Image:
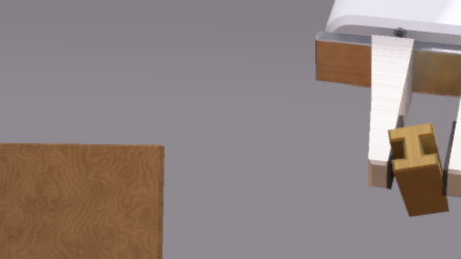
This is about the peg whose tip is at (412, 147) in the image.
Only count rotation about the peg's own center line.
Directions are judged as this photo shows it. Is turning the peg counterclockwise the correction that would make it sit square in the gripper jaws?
no

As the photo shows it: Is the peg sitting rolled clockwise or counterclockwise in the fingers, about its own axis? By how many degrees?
counterclockwise, 16°
